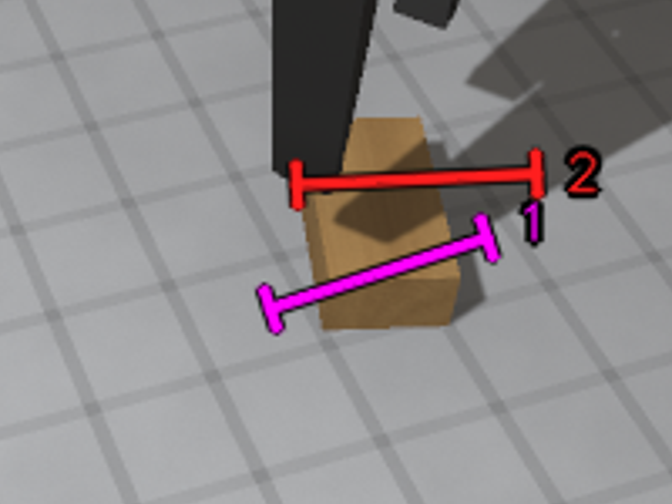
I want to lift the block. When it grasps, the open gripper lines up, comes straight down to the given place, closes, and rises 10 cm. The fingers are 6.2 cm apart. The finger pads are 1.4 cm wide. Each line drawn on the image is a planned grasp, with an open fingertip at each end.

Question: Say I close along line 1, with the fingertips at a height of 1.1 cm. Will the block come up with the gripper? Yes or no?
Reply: Yes
